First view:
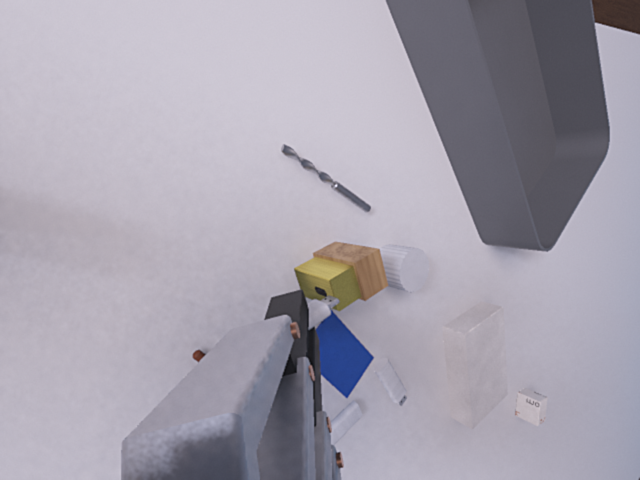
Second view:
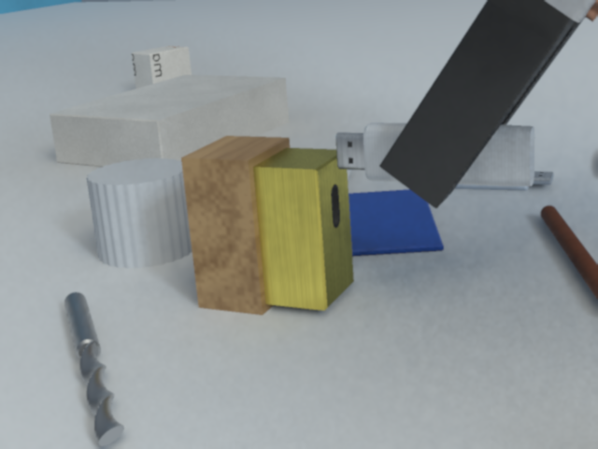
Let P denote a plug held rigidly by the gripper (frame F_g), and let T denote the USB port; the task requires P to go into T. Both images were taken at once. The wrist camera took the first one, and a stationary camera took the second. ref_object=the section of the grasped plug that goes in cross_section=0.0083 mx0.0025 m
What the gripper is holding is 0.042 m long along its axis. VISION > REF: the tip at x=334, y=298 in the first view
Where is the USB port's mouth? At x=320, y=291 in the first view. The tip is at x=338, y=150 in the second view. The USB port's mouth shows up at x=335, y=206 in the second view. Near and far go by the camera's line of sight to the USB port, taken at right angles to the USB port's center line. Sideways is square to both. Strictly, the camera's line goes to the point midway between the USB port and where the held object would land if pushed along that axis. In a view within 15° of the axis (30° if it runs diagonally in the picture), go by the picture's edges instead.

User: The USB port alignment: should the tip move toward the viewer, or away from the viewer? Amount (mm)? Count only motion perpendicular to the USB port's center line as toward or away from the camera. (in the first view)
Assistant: Away, 11 mm
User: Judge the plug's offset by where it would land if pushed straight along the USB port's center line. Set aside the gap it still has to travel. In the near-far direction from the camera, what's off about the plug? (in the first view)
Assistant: It's too near the camera.
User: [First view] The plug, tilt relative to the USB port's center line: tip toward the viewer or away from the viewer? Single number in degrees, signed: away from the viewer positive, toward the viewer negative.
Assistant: -1
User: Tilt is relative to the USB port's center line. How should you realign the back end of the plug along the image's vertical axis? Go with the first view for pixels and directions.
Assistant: Tilt it up
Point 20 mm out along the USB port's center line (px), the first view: x=287, y=311
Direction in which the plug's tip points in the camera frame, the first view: [0.76, -0.43, 0.49]
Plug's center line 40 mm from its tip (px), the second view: x=521, y=156
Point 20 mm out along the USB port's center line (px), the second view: x=420, y=211
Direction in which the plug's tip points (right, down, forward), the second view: [-0.92, -0.06, 0.38]
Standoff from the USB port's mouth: 2 mm
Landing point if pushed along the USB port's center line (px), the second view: x=331, y=150
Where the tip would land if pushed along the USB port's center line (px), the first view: x=336, y=297
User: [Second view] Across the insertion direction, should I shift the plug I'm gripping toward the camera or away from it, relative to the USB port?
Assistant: I should shift it away from the camera.
